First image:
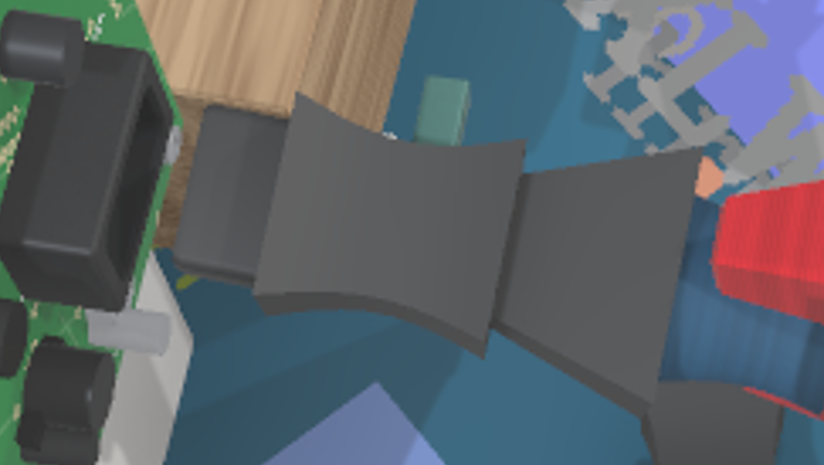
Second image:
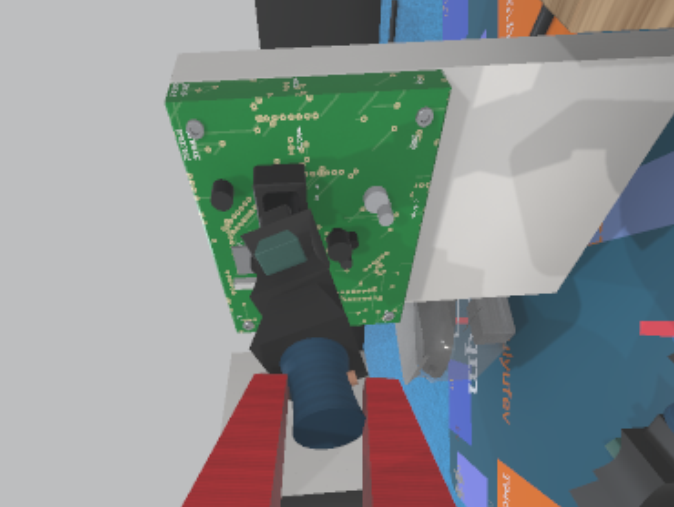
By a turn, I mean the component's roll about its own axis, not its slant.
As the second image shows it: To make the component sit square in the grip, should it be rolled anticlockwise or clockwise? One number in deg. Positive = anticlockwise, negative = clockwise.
-16.8
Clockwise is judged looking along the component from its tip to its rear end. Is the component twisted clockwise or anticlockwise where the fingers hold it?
clockwise
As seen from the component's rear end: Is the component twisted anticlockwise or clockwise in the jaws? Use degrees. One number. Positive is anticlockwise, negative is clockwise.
16.8
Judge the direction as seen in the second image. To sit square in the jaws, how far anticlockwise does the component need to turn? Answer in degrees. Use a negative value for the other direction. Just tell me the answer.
-16.8
